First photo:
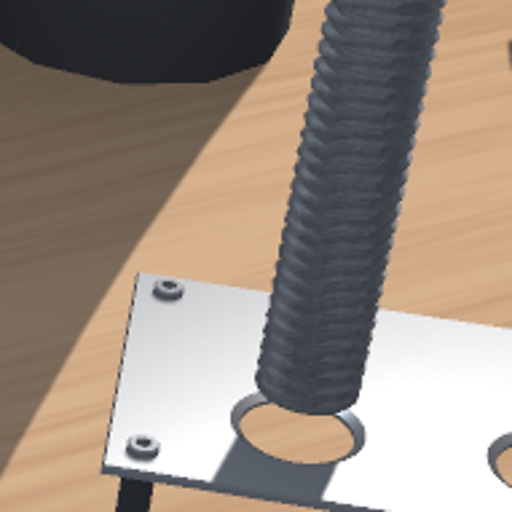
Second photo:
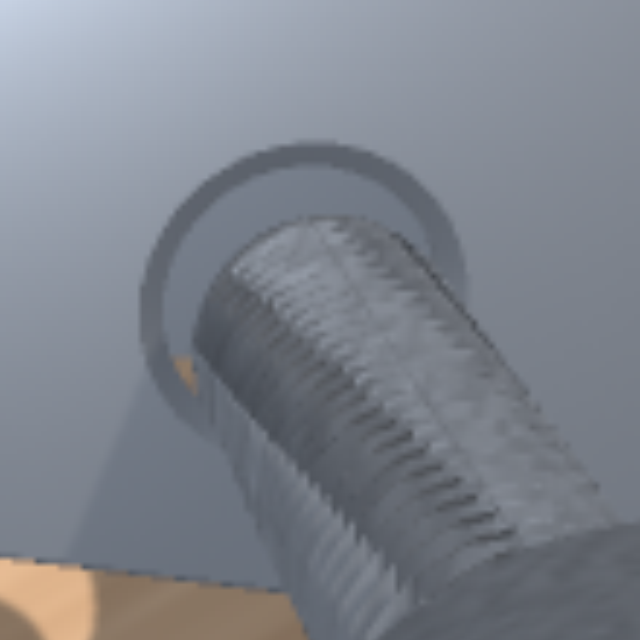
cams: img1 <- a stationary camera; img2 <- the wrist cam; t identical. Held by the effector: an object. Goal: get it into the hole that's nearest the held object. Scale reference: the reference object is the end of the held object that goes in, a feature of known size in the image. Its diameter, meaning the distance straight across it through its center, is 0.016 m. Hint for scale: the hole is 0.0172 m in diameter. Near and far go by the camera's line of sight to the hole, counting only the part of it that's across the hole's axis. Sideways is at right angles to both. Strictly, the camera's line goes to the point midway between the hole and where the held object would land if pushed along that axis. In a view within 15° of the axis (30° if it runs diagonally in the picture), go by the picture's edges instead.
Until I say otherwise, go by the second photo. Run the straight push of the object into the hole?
Yes. It's lined up and straight, so push it straight in.
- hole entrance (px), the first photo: (298, 426)
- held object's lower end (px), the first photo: (306, 388)
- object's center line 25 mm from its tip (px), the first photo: (336, 242)
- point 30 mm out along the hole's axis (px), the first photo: (334, 254)
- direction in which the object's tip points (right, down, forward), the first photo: [-0.05, 0.82, 0.58]
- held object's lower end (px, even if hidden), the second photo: (320, 339)
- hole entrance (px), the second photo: (302, 306)
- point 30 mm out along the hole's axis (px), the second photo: (386, 448)
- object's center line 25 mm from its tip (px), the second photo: (391, 462)
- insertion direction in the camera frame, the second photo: [0.01, -0.42, 0.91]
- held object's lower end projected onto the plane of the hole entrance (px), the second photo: (303, 310)
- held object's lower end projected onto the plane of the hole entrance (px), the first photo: (298, 427)
